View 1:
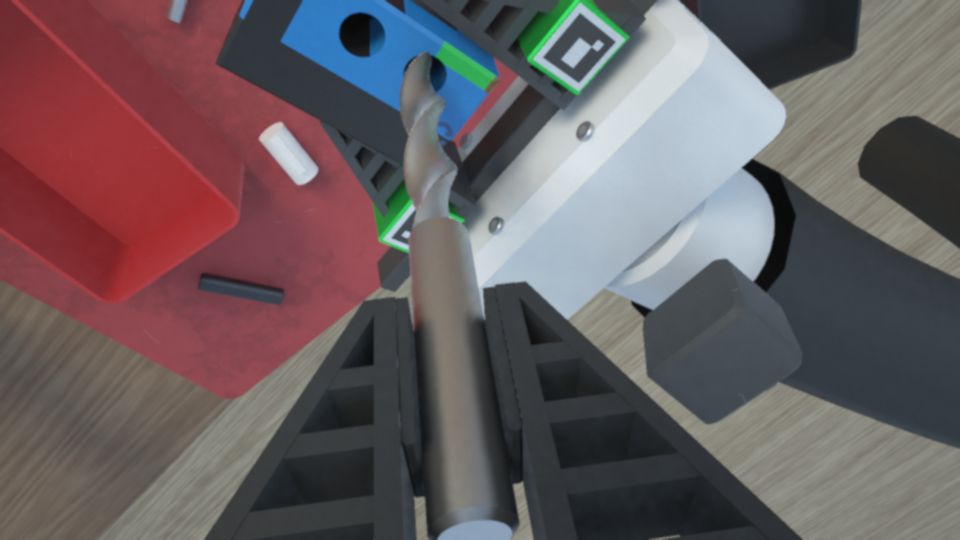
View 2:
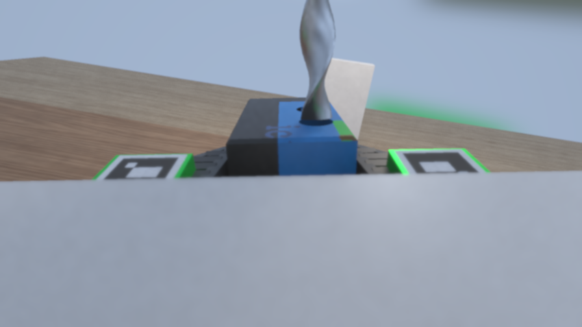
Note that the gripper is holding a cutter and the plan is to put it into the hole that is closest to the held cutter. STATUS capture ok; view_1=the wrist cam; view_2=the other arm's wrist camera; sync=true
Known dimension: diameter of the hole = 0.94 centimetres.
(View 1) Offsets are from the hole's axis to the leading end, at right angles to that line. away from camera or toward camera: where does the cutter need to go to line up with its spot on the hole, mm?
away from camera, 1 mm
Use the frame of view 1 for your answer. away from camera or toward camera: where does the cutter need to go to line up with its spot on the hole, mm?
away from camera, 1 mm
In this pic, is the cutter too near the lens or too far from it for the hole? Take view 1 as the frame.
Too near
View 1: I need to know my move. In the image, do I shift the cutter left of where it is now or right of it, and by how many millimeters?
Right of it, 1 mm
